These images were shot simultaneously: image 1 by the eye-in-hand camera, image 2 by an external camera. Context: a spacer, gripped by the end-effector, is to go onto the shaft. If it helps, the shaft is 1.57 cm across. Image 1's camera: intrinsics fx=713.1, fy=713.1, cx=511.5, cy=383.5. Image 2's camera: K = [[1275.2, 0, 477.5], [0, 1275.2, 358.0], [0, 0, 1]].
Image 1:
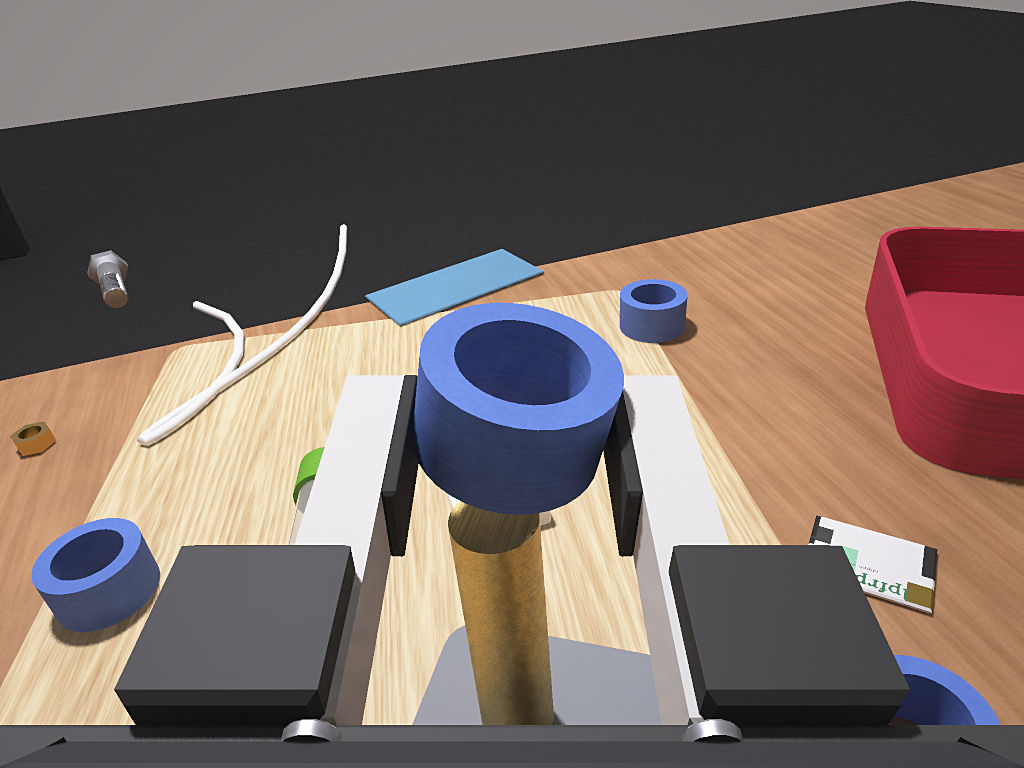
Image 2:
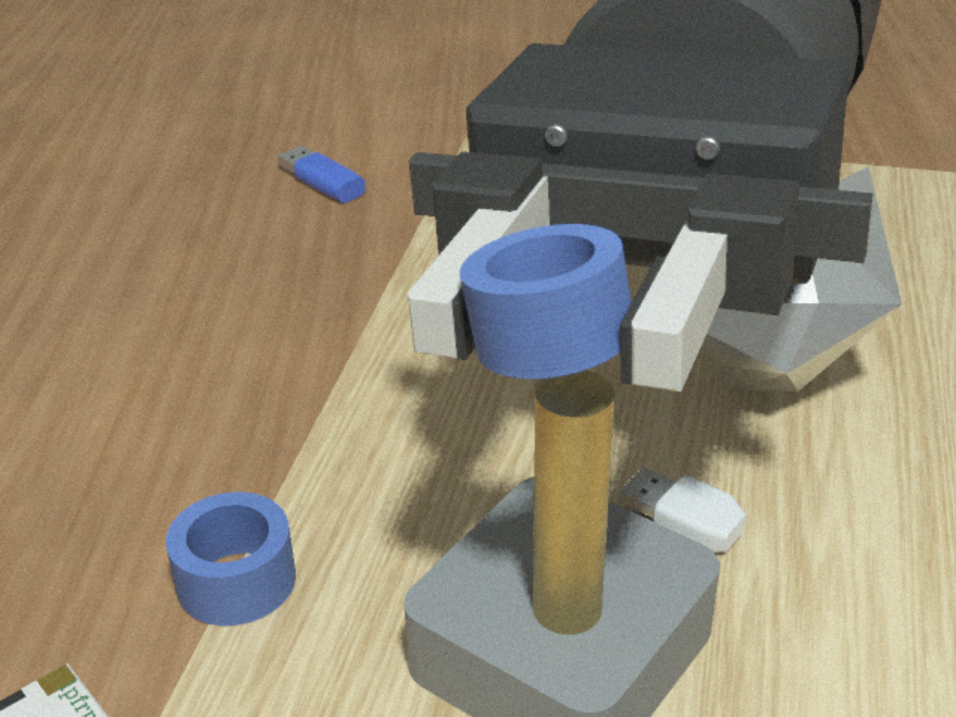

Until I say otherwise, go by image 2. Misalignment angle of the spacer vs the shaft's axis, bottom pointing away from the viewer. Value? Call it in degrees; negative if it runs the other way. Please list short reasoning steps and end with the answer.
If it were straight, the spacer would be seen about 55° from end-on
It's seen about 64° from end-on
Its top leans 64 - 55 = 9° away from the viewer, so its bottom points toward the viewer
Final answer: -9
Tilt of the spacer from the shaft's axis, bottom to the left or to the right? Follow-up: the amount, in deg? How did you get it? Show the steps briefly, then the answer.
Bottom at x=555, y=339
10 mm back along its center line: x=546, y=292
If it were straight, that would be at x=556, y=295
The difference has a component of 10.1 px to the left
At about 5.38 px/mm, that's 10.1 / 5.38 = 1.9 mm
Its top leans asin(1.9 / 10) = 11° that way, so its bottom points to the right
Final answer: 11 degrees right
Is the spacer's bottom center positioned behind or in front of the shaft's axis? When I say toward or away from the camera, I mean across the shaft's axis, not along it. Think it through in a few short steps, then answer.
Image 2: bottom at x=555, y=339, shaft at x=574, y=392
Image 1: bottom at x=506, y=443, shaft at x=493, y=519
Let g be the gap along the axis, d the offset away from image 2's camera, and s the offset to the right in image 2
s ≈ -3.9 mm
In image 2 it looks 9.9 mm out along the axis: 0.79 g + 0.61 d + 0.01 s = 9.9
In image 1 it looks 11.7 mm out along the axis: 0.71 g - 0.69 d - 0.13 s = 11.7
Solving: g = 14.0 mm, d = -1.8 mm
Final answer: In front
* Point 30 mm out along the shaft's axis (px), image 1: x=475, y=371
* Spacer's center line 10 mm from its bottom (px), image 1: x=515, y=396
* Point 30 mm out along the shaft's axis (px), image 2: x=579, y=263
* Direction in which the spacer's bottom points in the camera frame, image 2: [0.19, 0.87, 0.45]
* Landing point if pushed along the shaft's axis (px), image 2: x=554, y=397
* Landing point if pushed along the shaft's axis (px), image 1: x=512, y=506
